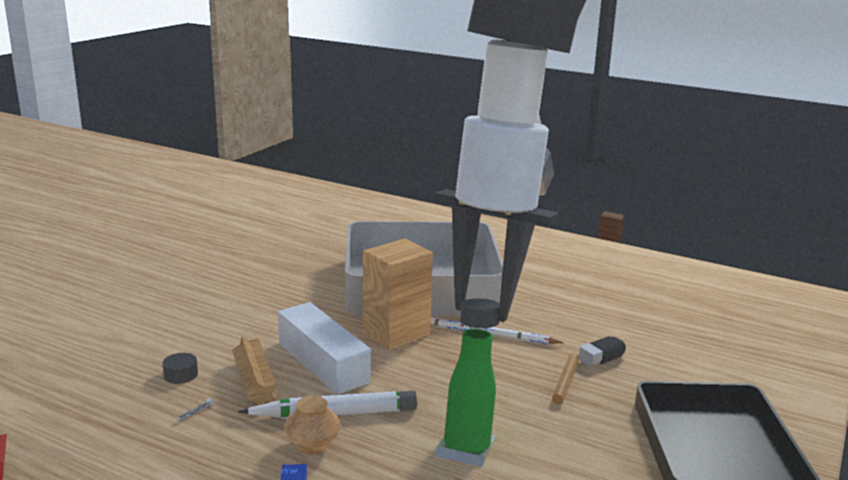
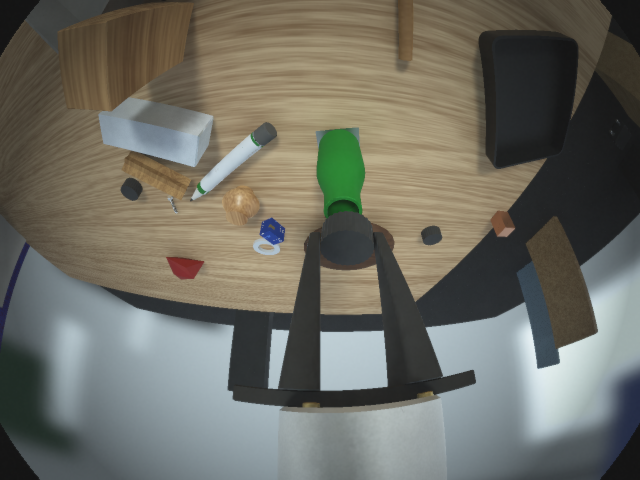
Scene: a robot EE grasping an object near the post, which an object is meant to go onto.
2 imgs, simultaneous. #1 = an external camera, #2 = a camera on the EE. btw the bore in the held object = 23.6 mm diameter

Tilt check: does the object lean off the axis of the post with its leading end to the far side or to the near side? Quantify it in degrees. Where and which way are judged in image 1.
1° to the near side

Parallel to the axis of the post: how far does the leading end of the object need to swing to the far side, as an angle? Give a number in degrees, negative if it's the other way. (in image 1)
1

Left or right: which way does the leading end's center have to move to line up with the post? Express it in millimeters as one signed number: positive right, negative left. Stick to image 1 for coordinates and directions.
-0.7

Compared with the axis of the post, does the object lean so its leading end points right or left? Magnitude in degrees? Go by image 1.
3° right

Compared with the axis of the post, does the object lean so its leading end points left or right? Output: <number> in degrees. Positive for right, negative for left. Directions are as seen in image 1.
3

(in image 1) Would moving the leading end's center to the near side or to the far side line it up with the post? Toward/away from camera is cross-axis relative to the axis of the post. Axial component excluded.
far side

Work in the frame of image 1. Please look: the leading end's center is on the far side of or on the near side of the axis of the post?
near side
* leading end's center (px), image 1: (479, 322)
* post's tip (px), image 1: (477, 333)
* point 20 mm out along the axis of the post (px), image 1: (480, 308)
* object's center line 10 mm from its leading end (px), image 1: (480, 309)
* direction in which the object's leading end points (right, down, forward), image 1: [-0.03, 0.98, 0.22]
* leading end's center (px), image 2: (347, 230)
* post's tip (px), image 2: (343, 212)
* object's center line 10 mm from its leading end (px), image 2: (346, 243)
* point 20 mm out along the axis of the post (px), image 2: (344, 237)
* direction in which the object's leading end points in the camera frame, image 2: [0.10, -0.74, 0.67]
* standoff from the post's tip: 10.7 mm
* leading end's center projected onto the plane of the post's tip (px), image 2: (346, 217)
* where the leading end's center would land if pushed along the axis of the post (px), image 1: (478, 335)
